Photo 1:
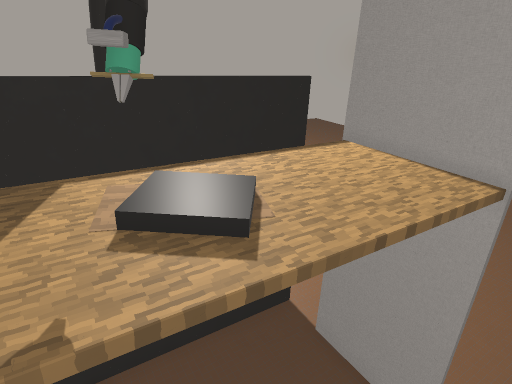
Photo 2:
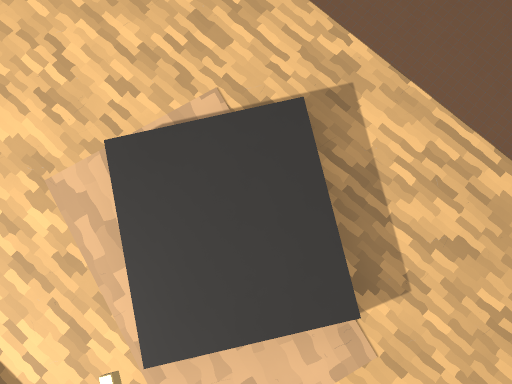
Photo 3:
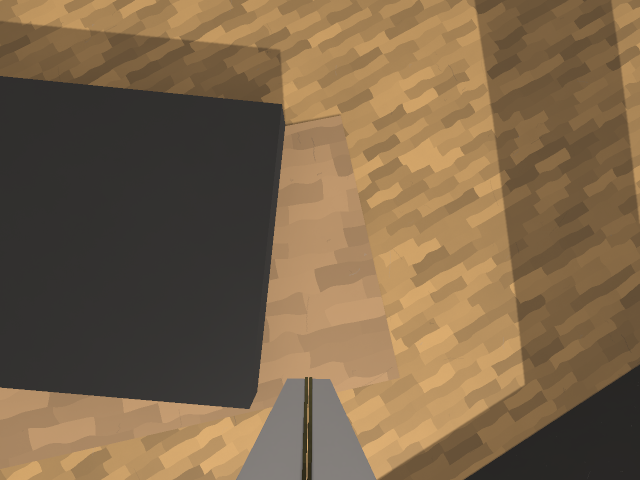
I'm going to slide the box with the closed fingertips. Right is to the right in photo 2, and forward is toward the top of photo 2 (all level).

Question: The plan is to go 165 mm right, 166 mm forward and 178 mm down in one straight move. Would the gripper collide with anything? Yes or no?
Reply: No
